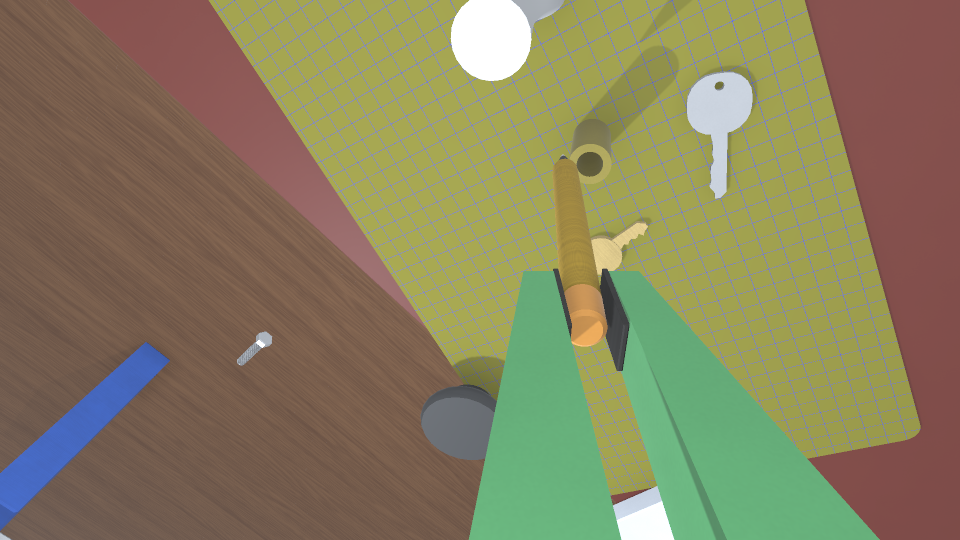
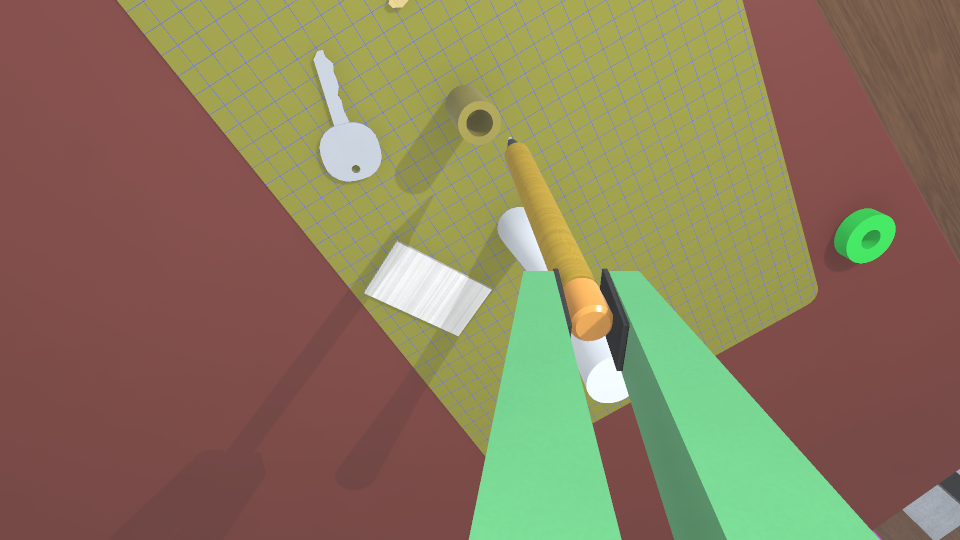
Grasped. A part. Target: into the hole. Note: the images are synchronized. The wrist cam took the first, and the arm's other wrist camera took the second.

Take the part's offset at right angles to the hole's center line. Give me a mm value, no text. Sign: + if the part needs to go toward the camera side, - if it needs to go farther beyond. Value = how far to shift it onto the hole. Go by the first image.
-5
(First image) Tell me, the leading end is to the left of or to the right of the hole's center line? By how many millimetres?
Left, 12 mm
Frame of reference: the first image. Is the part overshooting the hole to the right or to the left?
left
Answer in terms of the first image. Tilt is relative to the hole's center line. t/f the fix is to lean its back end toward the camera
false
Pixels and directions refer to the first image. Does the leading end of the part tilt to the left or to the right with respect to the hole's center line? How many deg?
Left, 5°
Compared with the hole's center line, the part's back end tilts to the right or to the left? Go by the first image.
Right
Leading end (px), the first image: (562, 155)
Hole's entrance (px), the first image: (589, 164)
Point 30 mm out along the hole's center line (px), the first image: (587, 191)
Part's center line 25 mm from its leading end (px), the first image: (565, 174)
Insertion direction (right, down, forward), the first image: [0.19, -0.50, 0.84]
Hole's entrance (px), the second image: (479, 123)
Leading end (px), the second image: (509, 138)
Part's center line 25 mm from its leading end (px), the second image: (518, 158)
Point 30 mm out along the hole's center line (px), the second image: (494, 142)
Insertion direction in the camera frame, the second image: [-0.19, -0.45, 0.87]
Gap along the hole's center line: 6 mm
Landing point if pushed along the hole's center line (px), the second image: (506, 134)
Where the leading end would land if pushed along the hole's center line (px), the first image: (563, 150)
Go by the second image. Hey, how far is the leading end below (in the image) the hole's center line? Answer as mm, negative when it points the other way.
5
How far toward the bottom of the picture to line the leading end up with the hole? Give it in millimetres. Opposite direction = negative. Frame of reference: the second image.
-5
